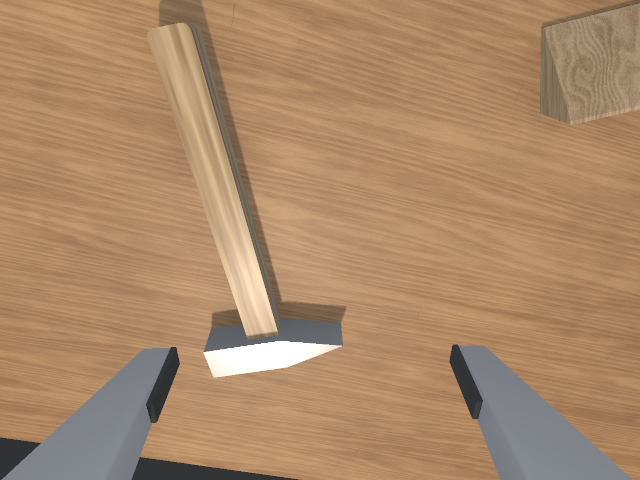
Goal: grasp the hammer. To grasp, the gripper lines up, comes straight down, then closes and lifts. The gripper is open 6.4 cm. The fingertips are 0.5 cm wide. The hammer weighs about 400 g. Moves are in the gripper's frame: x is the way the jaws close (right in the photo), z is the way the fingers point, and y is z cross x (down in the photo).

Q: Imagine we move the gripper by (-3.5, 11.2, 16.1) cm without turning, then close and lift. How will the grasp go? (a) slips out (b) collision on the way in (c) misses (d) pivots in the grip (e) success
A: e

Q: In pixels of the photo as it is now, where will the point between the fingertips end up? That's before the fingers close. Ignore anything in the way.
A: (265, 312)

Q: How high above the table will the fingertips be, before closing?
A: 0.6 cm

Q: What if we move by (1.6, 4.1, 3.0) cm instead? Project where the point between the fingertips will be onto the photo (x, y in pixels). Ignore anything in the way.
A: (360, 381)

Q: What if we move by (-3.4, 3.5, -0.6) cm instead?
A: (186, 471)

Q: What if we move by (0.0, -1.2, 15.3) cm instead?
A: (313, 140)

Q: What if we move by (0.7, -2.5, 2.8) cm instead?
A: (339, 210)
